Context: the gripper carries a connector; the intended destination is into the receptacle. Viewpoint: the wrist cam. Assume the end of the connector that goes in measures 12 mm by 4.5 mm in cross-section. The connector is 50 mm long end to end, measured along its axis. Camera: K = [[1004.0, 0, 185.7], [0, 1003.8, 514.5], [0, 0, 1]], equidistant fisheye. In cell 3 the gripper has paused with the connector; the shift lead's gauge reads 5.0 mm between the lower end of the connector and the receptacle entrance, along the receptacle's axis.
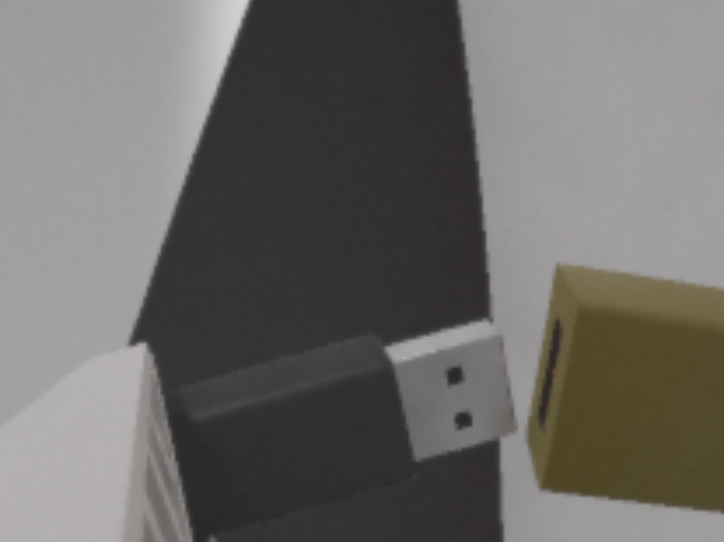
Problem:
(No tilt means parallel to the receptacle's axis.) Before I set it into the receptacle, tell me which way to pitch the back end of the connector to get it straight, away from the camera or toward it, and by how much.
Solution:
Away from the camera by 4°
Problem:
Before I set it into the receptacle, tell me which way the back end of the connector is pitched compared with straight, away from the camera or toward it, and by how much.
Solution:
Toward the camera by 4°
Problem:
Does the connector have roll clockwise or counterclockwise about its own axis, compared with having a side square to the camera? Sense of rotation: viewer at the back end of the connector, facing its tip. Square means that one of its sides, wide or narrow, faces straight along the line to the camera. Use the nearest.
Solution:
clockwise
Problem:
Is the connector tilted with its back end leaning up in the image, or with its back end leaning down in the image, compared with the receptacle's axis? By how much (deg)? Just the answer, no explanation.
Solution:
down, 21°
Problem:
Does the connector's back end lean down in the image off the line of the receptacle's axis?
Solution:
yes
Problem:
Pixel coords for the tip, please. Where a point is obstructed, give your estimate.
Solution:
[503, 376]
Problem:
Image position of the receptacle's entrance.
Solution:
[549, 375]
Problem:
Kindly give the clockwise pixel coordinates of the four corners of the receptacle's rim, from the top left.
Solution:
[556, 314], [563, 329], [542, 435], [537, 416]
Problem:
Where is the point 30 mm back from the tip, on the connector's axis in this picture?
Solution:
[235, 451]
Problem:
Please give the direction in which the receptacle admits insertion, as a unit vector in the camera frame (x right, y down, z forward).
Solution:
[0.98, 0.11, -0.14]
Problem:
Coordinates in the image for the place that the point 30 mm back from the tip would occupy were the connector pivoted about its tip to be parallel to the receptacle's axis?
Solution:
[226, 346]
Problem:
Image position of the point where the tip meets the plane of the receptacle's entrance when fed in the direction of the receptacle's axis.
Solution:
[548, 381]
